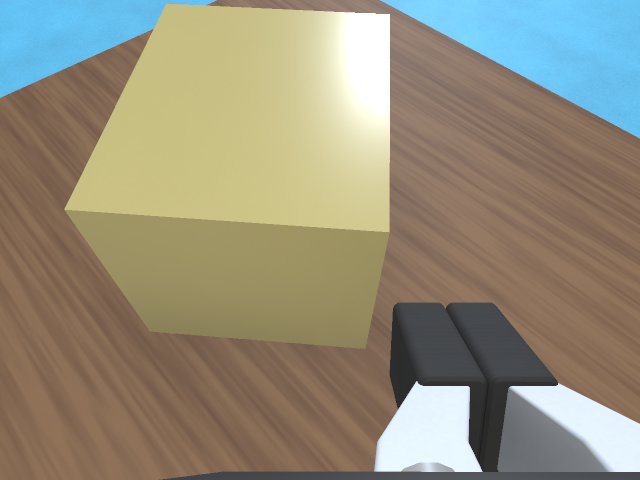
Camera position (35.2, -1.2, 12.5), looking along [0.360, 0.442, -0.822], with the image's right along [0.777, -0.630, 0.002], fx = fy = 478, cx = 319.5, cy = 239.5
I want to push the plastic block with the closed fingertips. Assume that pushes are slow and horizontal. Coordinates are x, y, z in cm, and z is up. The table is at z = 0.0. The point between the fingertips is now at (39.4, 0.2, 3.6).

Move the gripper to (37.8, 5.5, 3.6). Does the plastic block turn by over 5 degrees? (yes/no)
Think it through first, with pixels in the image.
The push goes from (441, 341) to (227, 215).
In the image, it goes mostly left.
The center of mass is at (266, 177). Projected to the push's height, it's at (263, 155).
The push's line passes below the center of mass.
Pushing left, below the center of mass, turns it clockwise.
Answer: yes
